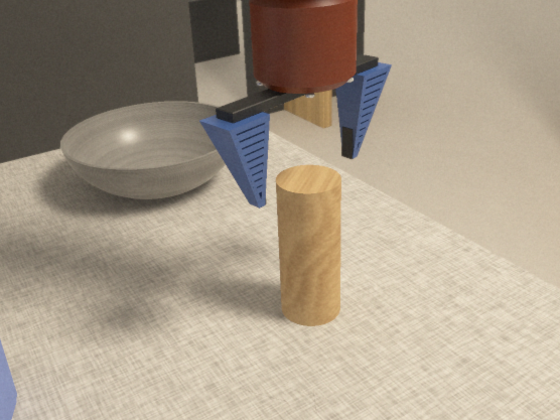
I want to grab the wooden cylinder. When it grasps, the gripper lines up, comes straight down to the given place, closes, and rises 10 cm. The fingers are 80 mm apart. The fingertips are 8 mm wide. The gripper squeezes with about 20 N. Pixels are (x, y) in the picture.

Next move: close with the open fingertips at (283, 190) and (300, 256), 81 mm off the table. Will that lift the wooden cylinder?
No.
